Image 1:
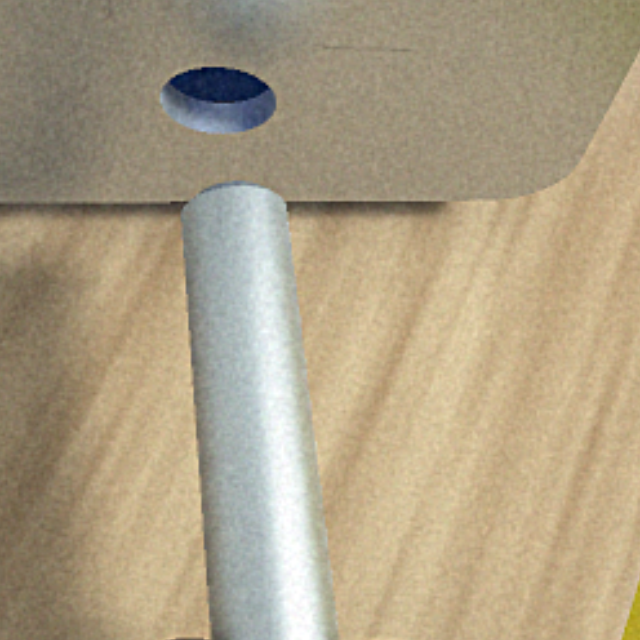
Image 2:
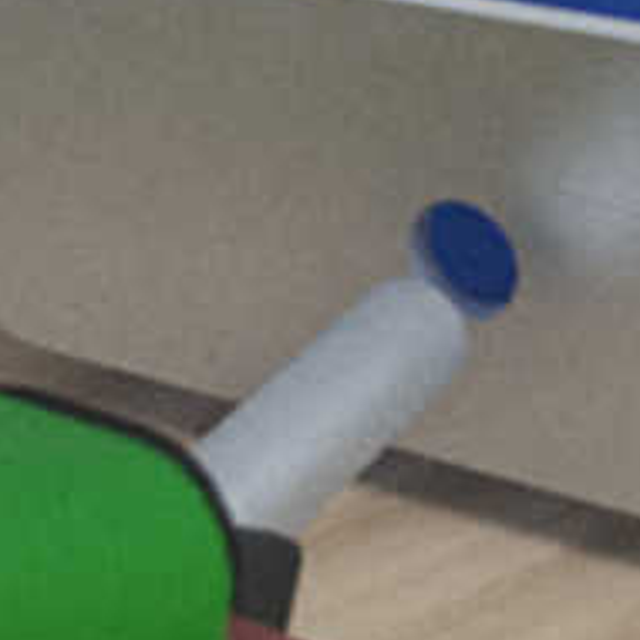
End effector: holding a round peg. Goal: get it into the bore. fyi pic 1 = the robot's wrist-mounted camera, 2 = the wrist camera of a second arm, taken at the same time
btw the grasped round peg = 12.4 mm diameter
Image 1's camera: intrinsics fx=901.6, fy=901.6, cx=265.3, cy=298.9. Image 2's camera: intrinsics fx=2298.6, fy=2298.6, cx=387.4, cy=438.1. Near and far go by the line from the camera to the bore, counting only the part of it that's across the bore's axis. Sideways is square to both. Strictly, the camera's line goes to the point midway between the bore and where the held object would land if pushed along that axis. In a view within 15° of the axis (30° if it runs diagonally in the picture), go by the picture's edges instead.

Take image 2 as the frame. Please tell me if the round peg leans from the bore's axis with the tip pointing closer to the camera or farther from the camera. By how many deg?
Farther, 6°
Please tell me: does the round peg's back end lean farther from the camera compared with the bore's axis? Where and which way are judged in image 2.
No
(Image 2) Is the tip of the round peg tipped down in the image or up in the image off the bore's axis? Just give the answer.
Up
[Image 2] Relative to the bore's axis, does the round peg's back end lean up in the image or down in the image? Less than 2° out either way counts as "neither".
Down
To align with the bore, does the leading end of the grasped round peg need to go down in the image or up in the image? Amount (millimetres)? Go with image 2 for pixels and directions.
Up, 3 mm
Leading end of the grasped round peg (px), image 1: (232, 201)
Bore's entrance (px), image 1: (218, 102)
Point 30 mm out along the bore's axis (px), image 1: (207, 338)
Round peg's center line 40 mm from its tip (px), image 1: (266, 550)
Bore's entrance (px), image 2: (462, 261)
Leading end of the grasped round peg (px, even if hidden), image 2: (419, 328)
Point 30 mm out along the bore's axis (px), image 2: (306, 372)
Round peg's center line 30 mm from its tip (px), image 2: (285, 454)
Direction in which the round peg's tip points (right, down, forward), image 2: [0.43, -0.43, 0.79]
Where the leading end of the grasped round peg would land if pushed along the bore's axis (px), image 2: (477, 285)
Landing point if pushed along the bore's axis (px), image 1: (236, 113)
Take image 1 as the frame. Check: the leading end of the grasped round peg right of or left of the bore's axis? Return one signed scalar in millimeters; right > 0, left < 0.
2
